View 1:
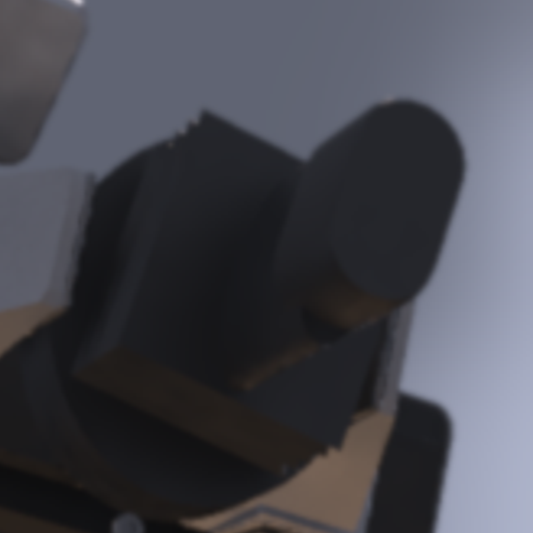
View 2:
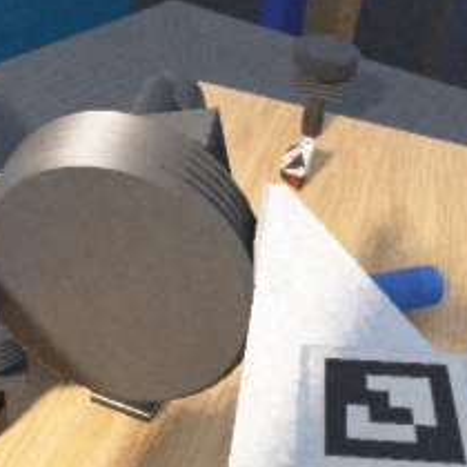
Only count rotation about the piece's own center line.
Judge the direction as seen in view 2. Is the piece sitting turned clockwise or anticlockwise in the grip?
anticlockwise

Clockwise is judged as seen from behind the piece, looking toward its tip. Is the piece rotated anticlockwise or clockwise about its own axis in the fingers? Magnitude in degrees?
anticlockwise, 8 deg

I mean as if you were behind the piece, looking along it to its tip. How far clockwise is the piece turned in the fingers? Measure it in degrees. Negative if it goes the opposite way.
-8
